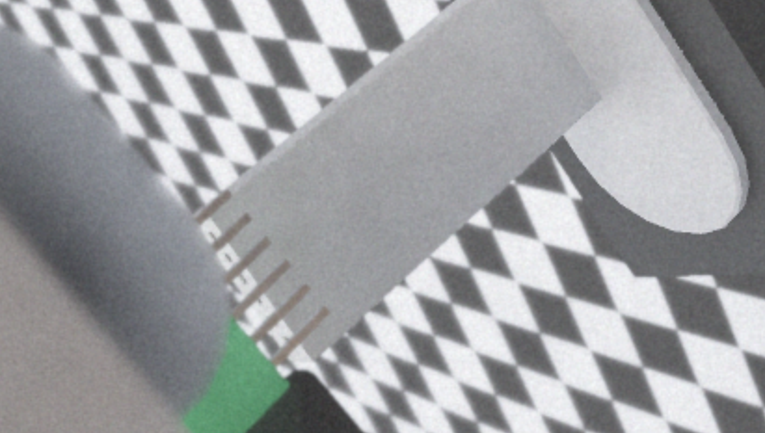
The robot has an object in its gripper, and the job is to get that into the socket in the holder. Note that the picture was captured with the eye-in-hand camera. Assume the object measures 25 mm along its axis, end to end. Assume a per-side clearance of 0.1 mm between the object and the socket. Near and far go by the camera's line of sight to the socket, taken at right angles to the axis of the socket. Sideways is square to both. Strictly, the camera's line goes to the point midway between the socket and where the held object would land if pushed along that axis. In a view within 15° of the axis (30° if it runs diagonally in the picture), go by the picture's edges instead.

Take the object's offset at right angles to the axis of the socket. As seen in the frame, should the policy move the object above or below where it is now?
Below
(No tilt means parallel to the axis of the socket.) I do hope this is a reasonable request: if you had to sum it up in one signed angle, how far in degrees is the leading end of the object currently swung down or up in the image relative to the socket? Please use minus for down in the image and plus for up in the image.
+4°
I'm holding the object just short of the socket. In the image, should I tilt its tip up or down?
Down
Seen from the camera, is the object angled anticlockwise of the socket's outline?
Yes
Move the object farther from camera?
Yes
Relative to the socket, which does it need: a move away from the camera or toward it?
away
